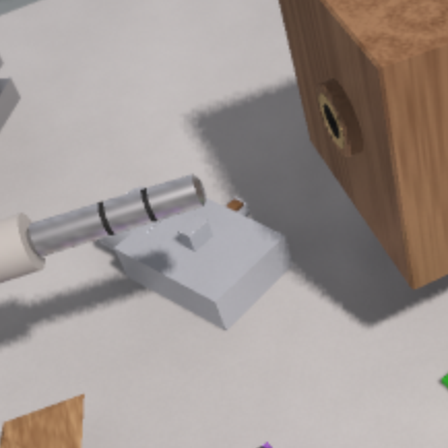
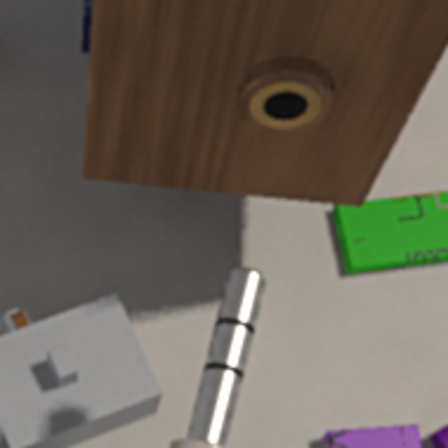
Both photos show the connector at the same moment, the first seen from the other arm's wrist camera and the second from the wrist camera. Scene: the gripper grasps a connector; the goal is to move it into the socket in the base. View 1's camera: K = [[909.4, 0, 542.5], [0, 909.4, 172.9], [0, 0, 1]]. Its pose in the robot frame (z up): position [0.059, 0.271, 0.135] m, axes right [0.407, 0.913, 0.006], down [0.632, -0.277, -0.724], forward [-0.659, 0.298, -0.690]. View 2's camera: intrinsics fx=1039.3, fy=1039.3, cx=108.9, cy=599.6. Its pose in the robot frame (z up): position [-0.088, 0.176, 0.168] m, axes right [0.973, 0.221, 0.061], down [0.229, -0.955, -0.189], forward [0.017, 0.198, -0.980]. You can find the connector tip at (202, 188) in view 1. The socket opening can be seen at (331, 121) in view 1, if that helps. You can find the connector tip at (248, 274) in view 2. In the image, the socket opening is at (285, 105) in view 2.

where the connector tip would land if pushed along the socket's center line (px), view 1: (330, 140)

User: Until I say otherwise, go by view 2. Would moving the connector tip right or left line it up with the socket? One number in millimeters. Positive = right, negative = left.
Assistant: 4.6

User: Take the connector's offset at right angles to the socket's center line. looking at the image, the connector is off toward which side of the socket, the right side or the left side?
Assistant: the left side

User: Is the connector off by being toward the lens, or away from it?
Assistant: Away from the lens, 6.6 mm.

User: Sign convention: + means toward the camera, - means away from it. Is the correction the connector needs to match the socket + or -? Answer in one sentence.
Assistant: The correction is +.

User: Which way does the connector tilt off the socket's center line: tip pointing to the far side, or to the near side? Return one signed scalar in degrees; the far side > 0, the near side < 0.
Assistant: -2
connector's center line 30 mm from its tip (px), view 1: (31, 241)
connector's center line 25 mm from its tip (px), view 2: (211, 421)
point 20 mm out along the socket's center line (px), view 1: (227, 159)
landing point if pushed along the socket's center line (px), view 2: (255, 132)

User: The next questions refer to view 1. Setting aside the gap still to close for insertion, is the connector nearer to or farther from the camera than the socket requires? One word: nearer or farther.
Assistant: farther

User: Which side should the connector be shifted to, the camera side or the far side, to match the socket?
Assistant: The camera side, 7.3 mm.
